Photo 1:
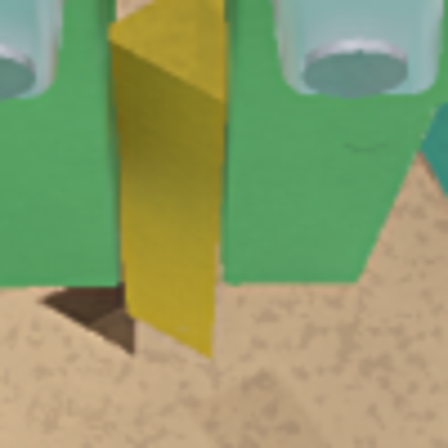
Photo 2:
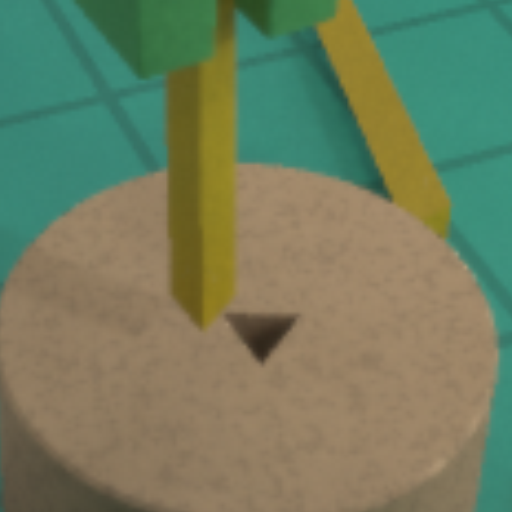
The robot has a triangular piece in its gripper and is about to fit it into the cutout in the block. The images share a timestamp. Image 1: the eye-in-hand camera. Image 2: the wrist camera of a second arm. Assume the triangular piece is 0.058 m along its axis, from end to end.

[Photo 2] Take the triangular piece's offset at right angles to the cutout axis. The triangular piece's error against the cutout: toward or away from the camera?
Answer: Toward
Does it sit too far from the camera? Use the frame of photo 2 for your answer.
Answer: No.
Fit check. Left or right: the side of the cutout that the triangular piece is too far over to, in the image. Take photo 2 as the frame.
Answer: Left
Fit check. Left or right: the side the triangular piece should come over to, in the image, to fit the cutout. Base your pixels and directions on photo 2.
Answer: Right
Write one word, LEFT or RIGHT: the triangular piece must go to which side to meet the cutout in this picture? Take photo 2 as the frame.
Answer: RIGHT
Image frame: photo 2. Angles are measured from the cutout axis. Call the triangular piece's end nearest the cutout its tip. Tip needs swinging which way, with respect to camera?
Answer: Away from the camera.
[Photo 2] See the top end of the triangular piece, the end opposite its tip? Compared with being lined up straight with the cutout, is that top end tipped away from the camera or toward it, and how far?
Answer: Away from the camera, 3.5 degrees.
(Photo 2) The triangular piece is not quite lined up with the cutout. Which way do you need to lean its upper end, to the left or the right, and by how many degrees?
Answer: To the right, 2.0°
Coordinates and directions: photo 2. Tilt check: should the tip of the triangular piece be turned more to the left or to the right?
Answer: left
